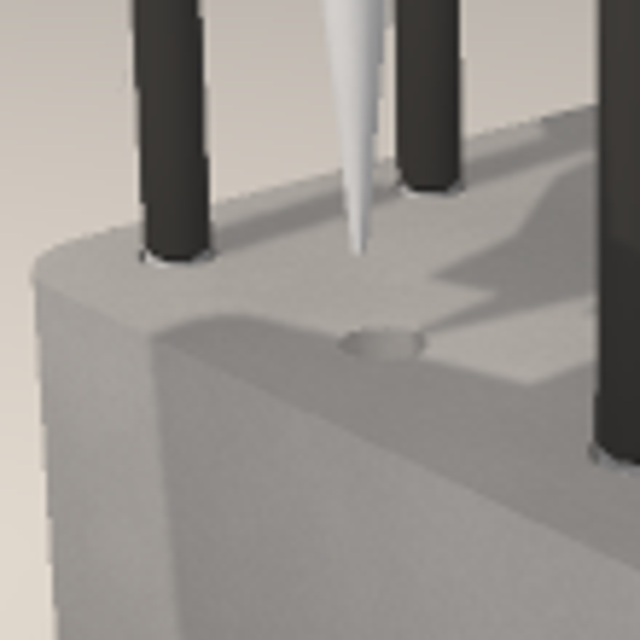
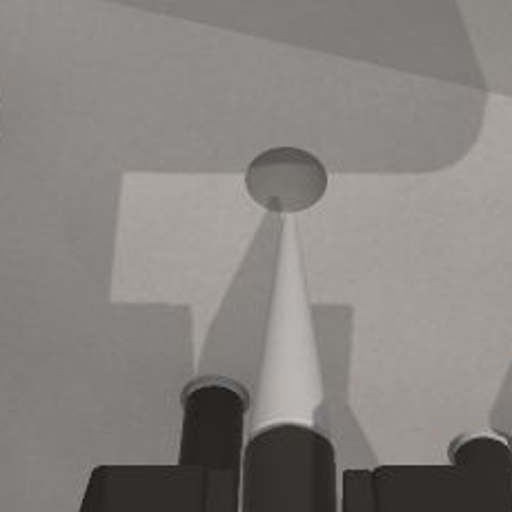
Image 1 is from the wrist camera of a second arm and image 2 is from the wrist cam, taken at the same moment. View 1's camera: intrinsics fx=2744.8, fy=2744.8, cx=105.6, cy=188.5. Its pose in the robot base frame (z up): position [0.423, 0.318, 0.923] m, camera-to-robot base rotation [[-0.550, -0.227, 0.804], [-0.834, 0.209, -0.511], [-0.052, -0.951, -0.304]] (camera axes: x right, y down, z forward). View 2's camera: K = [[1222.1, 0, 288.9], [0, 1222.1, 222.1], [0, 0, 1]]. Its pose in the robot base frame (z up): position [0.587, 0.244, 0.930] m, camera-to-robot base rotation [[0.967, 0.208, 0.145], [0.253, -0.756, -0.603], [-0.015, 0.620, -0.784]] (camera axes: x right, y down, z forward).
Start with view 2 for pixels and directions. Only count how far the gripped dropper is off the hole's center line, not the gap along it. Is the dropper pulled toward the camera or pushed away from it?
pulled
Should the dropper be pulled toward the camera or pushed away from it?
pushed
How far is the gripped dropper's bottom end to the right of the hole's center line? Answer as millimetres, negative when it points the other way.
0.4
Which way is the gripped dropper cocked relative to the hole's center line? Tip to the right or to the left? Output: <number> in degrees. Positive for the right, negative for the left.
-1
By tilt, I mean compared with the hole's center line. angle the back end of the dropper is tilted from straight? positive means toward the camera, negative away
-2°
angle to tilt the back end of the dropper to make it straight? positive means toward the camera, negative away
+2°
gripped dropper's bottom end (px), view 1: [359, 250]
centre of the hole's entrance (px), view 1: [383, 343]
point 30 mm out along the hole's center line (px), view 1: [376, 18]
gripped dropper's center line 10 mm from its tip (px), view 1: [357, 141]
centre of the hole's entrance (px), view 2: [286, 180]
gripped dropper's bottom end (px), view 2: [289, 219]
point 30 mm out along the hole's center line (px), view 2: [279, 405]
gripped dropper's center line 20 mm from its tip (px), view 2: [289, 382]
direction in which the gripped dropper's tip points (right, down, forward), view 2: [0.00, -0.64, 0.77]
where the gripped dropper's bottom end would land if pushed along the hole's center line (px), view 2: [290, 159]
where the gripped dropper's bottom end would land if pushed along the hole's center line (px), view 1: [362, 350]
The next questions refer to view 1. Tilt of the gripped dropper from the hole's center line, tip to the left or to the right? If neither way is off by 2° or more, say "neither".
neither
